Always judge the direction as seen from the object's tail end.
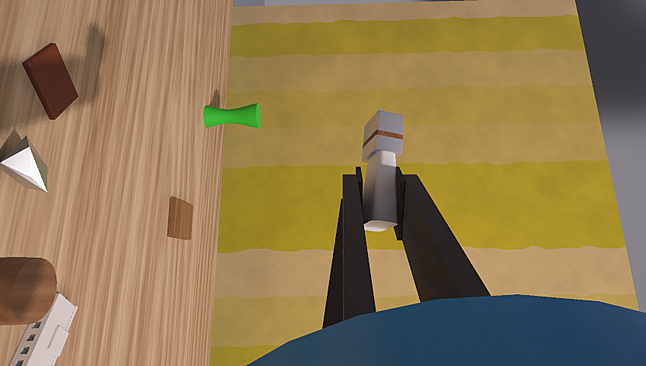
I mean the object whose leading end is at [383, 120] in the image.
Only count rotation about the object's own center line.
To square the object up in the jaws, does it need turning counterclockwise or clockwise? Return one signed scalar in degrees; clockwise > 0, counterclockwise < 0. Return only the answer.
-16
